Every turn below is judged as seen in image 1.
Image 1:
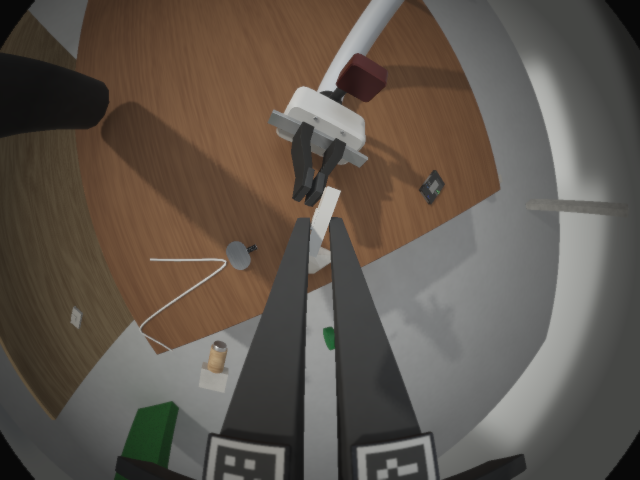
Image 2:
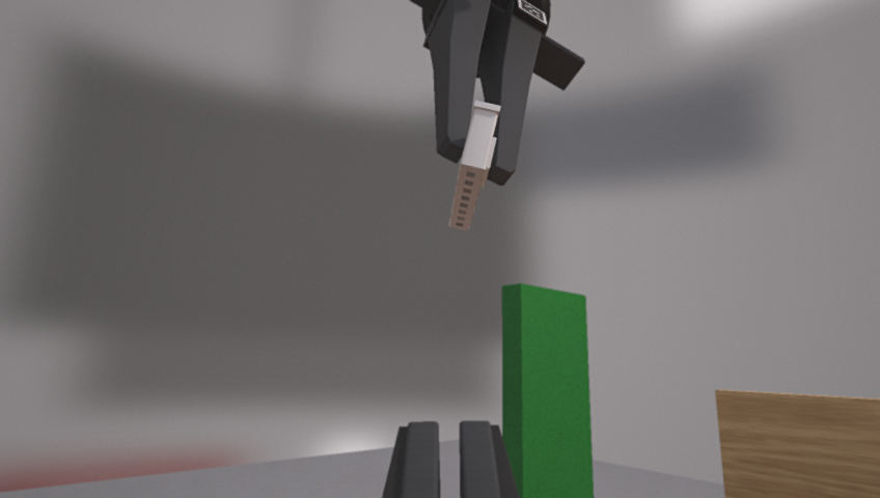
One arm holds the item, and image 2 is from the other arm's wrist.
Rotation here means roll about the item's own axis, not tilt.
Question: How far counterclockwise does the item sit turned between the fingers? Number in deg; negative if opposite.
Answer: -20
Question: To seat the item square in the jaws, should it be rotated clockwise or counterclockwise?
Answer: Counterclockwise
